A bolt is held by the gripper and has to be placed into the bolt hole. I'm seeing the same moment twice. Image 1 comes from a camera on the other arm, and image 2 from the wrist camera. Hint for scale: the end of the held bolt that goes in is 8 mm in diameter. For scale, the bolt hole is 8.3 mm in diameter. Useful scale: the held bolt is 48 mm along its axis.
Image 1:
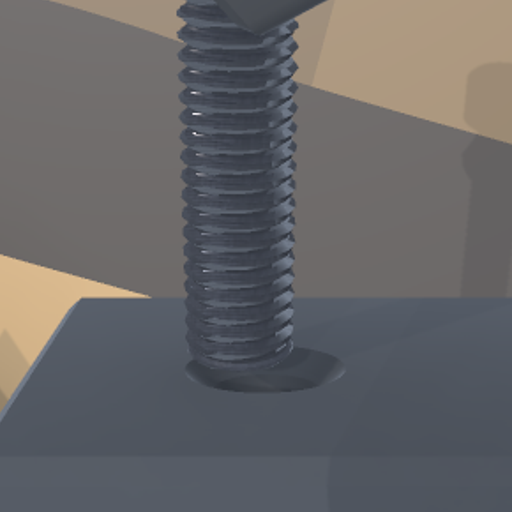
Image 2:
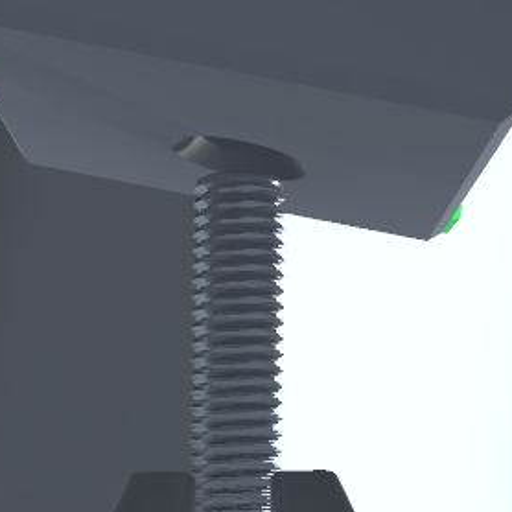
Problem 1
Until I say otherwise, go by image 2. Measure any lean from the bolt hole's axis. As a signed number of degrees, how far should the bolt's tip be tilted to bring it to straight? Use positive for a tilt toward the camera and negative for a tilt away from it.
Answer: +2°

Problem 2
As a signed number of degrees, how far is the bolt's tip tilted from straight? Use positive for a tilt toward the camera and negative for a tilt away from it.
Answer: -2°

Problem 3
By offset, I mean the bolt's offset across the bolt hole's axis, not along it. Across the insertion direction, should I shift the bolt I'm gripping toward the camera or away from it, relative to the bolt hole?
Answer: I should shift it toward the camera.

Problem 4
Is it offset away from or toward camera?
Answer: Away

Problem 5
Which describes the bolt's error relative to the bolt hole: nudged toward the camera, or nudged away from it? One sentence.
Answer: It's nudged away from the camera.

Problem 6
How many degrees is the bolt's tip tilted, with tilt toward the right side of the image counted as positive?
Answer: -10°
